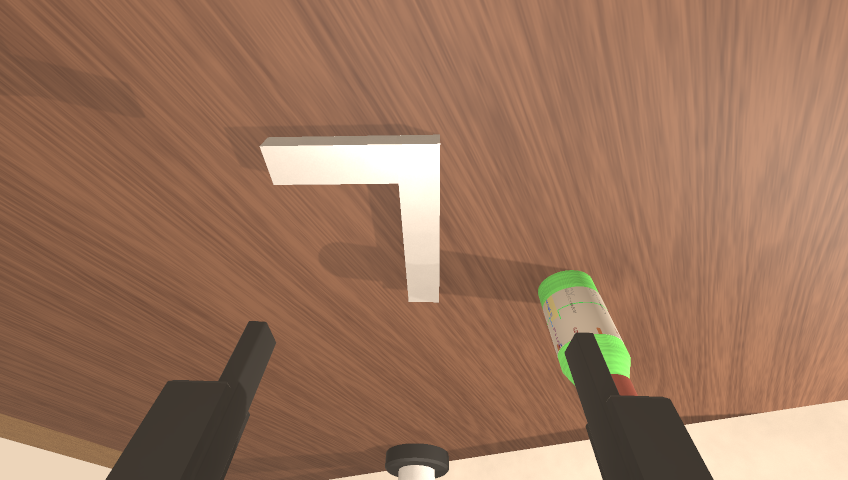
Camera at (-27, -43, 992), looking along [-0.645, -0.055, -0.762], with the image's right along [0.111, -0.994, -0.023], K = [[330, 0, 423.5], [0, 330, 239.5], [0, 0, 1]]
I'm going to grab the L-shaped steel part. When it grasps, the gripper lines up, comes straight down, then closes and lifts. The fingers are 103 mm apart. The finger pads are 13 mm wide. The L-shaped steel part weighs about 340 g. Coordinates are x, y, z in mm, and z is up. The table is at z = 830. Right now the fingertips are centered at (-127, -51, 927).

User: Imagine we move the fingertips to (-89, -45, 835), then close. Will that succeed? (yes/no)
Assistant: no
